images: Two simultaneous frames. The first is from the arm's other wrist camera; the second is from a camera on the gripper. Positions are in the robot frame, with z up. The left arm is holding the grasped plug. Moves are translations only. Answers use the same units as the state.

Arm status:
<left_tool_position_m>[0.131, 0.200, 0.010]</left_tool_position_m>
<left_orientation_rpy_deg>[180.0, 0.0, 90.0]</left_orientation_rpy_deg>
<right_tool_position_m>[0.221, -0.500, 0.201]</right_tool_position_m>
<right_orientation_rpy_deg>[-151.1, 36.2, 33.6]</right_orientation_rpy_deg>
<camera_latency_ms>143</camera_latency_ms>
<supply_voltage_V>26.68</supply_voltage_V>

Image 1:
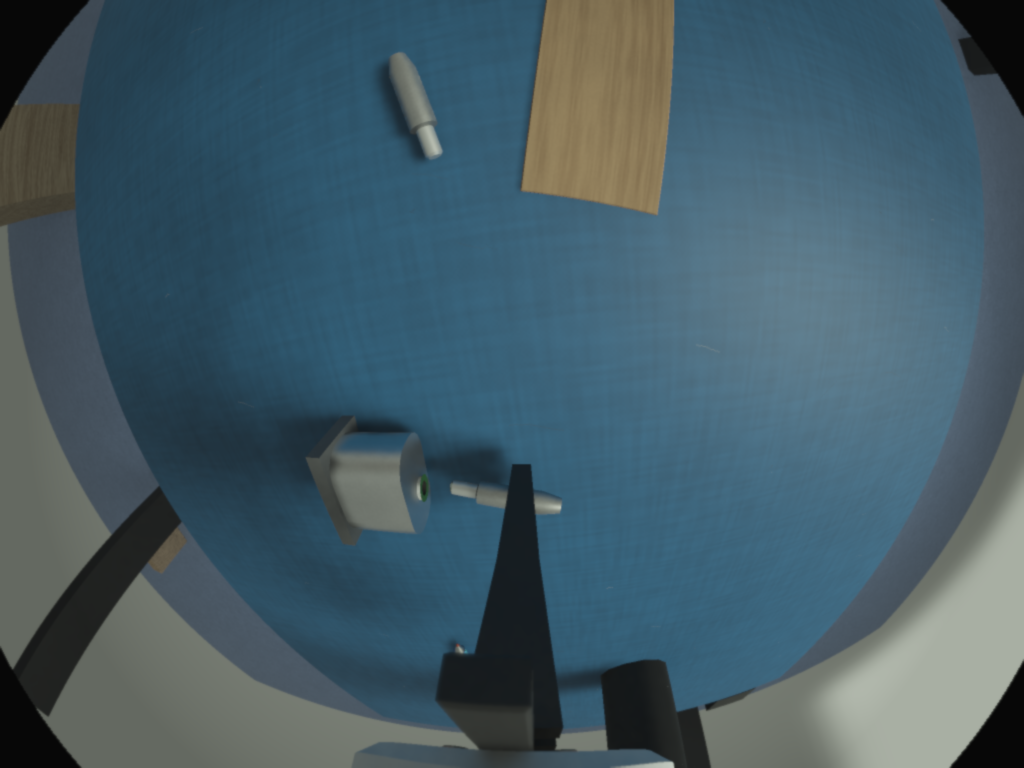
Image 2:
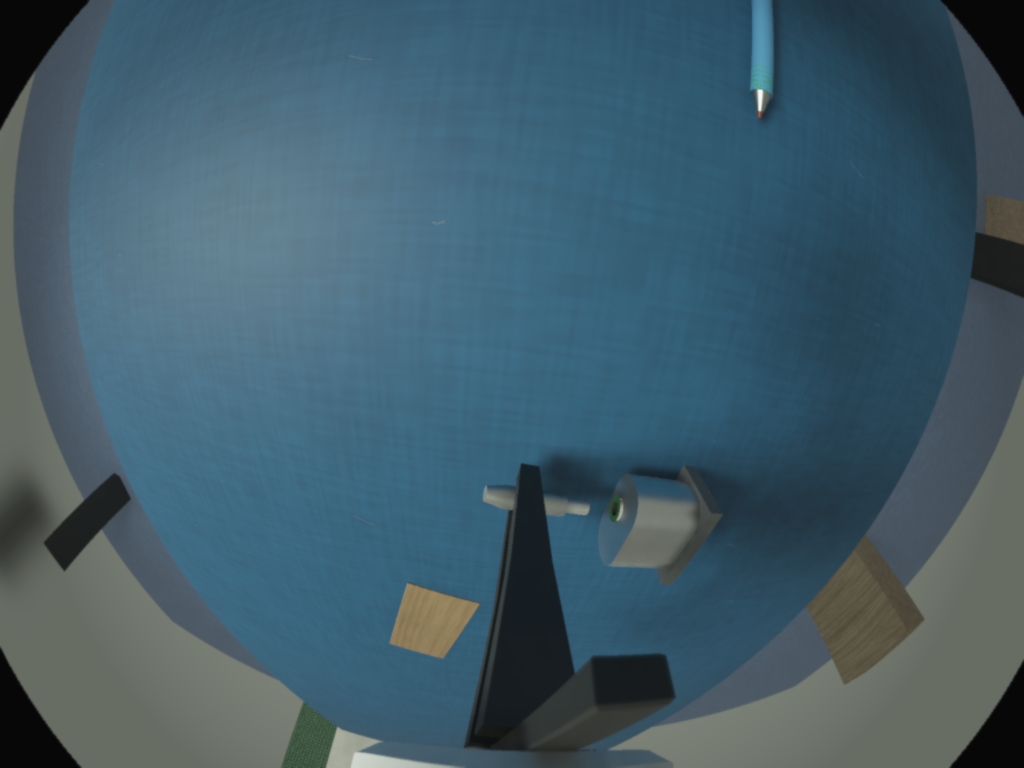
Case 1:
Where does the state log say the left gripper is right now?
[0.131, 0.200, 0.010]
